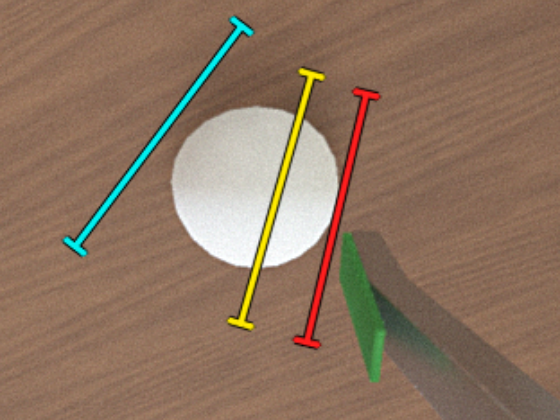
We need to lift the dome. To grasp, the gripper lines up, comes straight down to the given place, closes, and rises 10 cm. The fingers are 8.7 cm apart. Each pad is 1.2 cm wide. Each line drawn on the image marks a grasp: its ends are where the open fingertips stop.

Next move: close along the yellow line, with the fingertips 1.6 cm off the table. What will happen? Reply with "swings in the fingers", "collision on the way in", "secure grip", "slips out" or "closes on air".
slips out
